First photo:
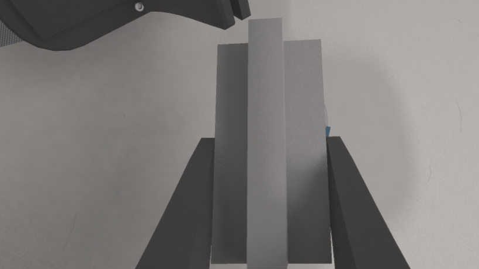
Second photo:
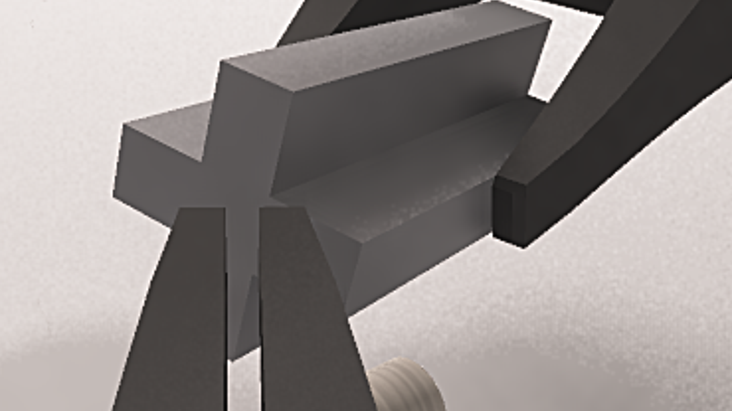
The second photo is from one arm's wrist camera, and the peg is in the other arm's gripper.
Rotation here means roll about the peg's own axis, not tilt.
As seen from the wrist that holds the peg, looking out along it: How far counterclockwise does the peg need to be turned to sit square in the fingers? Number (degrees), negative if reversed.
-4

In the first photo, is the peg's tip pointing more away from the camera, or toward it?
Away
